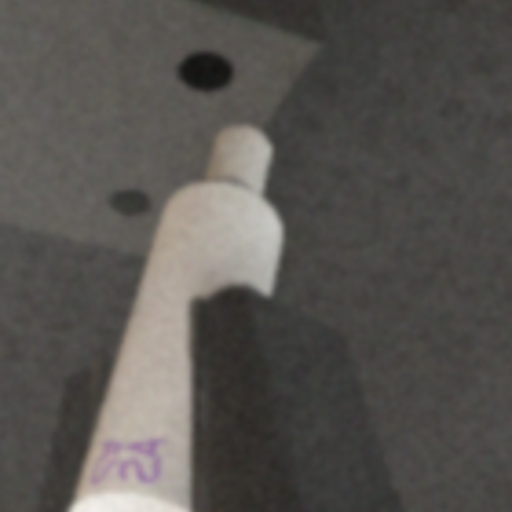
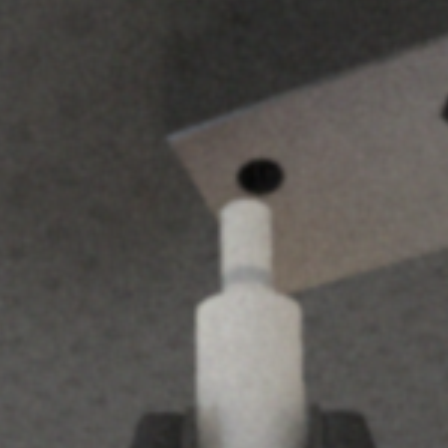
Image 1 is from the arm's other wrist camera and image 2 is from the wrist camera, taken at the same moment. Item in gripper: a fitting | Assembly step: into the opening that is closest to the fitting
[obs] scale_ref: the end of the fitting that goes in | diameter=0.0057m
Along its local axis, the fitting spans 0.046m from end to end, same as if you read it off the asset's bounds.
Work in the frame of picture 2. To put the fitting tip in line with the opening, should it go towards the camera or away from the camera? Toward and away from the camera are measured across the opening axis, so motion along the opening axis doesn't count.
Away
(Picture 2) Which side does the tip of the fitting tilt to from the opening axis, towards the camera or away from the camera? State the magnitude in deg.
Towards, 15 deg
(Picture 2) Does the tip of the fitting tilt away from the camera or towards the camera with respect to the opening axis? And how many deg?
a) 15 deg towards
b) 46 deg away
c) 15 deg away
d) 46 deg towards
a
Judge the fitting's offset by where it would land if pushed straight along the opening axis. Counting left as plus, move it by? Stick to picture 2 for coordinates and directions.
-2 mm
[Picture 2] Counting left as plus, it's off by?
2 mm
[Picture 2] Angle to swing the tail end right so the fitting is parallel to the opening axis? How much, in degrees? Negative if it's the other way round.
3
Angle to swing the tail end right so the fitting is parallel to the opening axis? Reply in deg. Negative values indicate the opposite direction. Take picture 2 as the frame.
3
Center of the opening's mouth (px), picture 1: [205, 72]
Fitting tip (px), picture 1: [243, 147]
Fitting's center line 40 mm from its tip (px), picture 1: [160, 467]
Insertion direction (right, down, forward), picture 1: [0.02, -0.93, 0.38]
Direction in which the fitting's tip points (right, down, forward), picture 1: [0.18, -0.81, 0.56]
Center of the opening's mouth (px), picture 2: [260, 177]
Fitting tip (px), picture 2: [245, 212]
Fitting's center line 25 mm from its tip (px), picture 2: [251, 422]
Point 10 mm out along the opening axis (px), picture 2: [266, 239]
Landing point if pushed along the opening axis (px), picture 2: [241, 155]
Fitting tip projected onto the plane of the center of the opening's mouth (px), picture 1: [243, 77]
